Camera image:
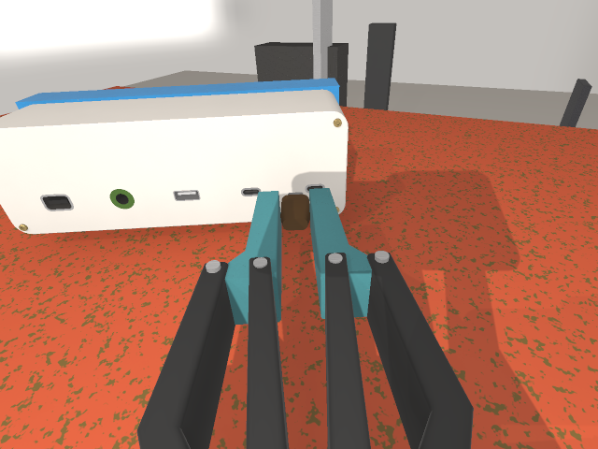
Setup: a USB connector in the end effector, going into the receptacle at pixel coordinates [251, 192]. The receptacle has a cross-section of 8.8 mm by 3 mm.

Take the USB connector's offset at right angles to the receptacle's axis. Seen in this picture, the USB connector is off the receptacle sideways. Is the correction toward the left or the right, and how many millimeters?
Toward the left, 23.7 mm

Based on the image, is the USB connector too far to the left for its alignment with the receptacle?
No

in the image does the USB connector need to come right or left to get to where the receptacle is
left

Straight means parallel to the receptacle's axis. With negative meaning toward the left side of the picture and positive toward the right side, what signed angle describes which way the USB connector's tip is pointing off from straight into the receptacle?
+1.8°

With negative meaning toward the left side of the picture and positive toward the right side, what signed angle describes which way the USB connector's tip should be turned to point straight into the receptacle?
-1.8°

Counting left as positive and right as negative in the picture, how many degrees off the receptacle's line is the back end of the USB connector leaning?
1.8°

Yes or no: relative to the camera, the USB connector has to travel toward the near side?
No

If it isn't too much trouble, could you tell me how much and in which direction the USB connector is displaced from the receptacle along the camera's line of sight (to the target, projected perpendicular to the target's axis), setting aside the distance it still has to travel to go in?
3.5 mm toward the camera

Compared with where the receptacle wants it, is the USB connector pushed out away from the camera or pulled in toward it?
Pulled in
